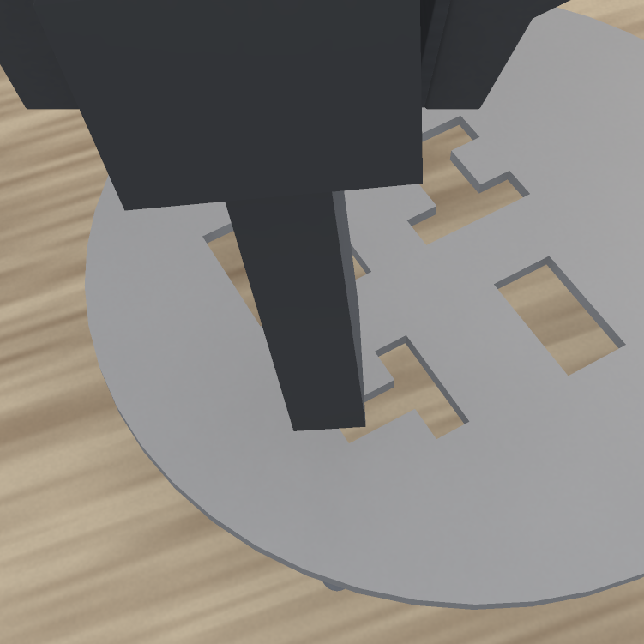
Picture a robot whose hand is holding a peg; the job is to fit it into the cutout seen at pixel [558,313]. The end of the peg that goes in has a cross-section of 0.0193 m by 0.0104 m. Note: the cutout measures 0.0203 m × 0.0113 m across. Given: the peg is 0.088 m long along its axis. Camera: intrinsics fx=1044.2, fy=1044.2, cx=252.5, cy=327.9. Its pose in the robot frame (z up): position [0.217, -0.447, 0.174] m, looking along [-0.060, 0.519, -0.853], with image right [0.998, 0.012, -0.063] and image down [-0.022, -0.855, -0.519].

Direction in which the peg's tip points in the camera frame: [0.15, 0.48, 0.87]
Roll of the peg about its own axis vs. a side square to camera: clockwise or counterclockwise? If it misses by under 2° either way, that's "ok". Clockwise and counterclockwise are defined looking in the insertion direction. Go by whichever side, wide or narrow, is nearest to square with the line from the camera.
Clockwise
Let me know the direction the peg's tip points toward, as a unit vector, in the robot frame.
[0.09, 0.04, -1.00]
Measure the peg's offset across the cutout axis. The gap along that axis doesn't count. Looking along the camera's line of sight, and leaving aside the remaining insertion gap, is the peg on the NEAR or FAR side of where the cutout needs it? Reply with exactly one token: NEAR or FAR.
NEAR
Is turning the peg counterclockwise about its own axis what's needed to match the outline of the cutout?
Yes
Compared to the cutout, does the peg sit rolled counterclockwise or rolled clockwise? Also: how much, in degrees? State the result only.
Clockwise, 28°
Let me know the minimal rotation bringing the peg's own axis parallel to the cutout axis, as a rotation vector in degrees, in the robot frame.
[-3, 5, 0]
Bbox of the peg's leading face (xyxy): [291, 309, 365, 431]
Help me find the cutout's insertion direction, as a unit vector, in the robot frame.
[0.00, 0.00, -1.00]
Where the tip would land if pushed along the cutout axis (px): x=327, y=408
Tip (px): x=327, y=368
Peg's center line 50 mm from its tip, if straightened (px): x=326, y=140
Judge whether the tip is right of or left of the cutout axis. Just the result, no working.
Left
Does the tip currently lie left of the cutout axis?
Yes
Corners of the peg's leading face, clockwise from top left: x=291, y=314, x=359, y=309, x=365, y=426, x=293, y=431
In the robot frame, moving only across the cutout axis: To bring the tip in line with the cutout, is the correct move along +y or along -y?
+y
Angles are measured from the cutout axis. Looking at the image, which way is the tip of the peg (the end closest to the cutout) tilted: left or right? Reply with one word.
right
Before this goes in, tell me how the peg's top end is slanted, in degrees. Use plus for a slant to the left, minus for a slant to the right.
+4°
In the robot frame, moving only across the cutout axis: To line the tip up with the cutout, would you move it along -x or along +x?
+x
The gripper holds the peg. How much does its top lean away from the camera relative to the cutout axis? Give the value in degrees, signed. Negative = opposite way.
-4
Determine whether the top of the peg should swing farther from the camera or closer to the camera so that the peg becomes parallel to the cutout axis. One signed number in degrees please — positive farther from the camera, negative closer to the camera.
4
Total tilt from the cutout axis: 6°
